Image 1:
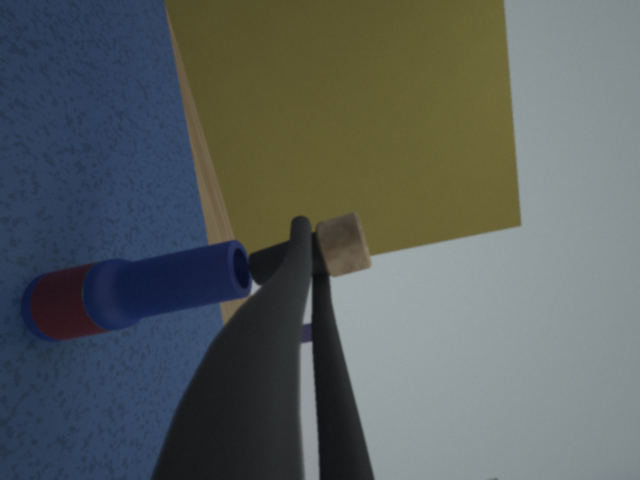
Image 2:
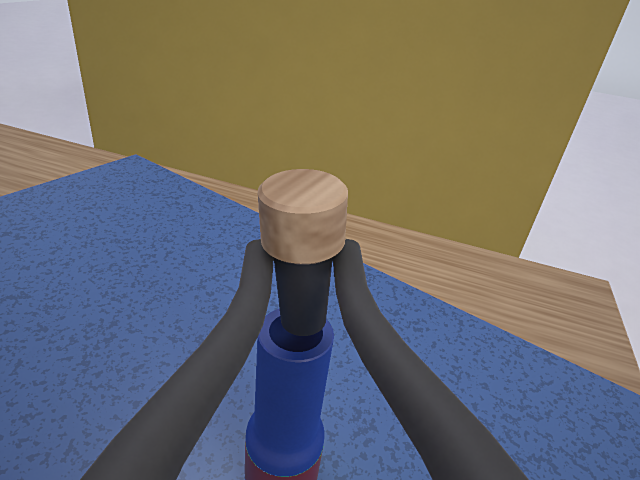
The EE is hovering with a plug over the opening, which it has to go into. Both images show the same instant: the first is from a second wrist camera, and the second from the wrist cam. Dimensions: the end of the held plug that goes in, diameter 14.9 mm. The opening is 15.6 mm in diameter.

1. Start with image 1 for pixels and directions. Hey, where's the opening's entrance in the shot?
(241, 268)
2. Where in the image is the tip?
(256, 269)
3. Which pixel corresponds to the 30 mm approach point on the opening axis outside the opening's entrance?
(320, 252)
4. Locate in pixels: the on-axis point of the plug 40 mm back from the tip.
(359, 240)
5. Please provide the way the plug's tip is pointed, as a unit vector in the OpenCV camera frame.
[-0.95, 0.27, 0.14]
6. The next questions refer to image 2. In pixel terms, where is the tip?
(303, 319)
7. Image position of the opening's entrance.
(296, 331)
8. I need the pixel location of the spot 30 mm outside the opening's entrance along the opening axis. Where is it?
(305, 245)
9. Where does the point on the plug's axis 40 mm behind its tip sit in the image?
(303, 193)
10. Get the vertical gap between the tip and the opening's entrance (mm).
5 mm
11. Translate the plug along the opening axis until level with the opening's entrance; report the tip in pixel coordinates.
(302, 332)
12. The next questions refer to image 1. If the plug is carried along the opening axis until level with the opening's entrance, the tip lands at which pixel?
(243, 271)
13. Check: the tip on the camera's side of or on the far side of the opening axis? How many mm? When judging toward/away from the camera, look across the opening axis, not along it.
Far side, 1 mm
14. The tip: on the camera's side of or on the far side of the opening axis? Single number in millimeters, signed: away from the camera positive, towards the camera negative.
1
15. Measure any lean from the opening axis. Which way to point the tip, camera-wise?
Toward the camera.
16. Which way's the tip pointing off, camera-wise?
Away from the camera.
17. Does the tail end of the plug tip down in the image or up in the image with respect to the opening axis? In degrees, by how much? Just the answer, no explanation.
Up, 4 degrees
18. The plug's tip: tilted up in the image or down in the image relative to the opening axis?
Down
